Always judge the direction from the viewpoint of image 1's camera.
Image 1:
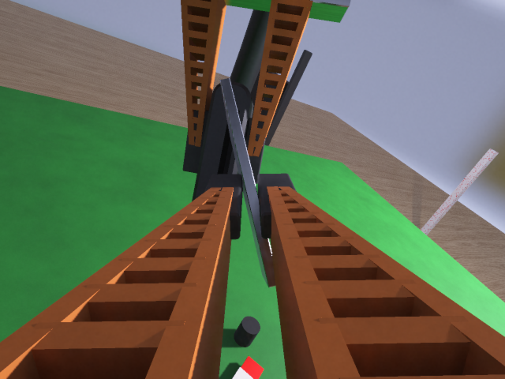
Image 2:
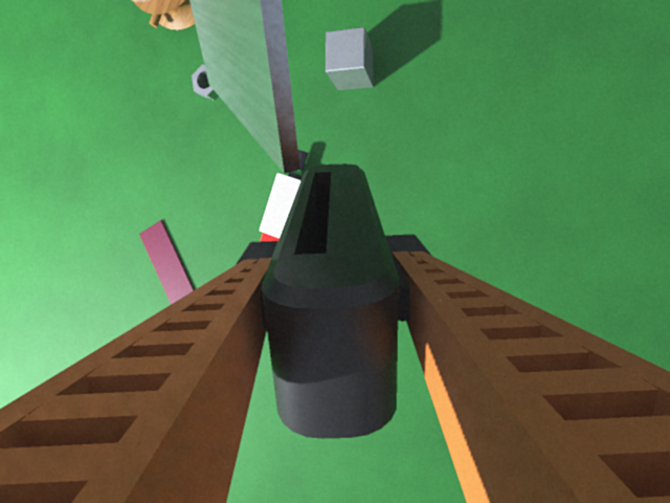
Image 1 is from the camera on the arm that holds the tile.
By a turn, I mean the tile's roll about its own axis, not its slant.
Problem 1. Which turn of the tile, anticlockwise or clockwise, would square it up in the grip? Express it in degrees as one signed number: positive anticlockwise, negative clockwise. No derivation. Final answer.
-12
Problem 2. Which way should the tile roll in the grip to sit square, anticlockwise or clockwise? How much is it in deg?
clockwise, 12°
